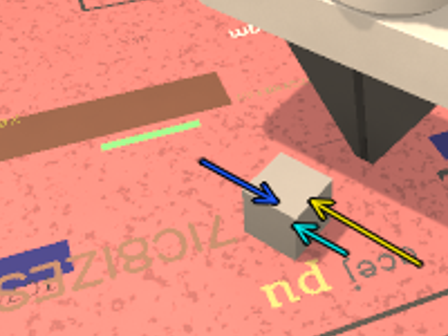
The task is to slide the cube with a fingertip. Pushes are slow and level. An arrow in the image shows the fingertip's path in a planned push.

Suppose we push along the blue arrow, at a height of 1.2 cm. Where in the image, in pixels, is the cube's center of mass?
(287, 205)

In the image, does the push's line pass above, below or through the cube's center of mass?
Through it

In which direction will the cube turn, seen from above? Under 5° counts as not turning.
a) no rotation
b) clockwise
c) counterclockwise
a
